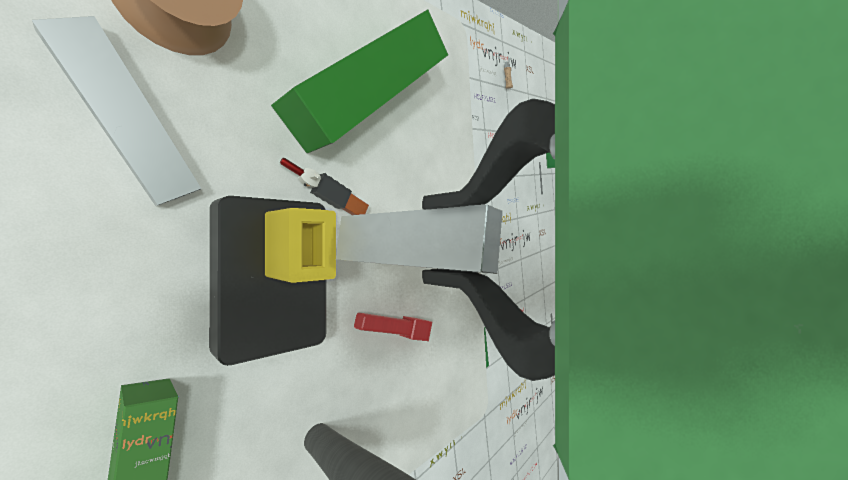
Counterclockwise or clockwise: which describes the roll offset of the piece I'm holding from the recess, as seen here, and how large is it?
Clockwise, 8°.
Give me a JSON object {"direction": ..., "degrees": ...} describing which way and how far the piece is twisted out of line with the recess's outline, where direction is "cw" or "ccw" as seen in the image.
{"direction": "cw", "degrees": 8}
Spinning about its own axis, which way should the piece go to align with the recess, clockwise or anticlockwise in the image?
It should go anticlockwise.
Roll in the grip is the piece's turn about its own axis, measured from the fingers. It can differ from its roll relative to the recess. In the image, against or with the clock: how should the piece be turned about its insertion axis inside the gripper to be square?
against the clock
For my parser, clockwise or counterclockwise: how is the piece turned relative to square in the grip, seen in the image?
clockwise
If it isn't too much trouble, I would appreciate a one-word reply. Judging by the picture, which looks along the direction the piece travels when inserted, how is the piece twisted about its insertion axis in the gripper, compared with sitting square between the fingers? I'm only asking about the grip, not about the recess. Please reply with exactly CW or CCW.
CW
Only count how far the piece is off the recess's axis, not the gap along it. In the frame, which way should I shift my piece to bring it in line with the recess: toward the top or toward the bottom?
bottom
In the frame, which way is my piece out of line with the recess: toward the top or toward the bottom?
top
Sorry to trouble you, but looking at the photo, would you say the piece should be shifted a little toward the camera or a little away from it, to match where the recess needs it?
toward
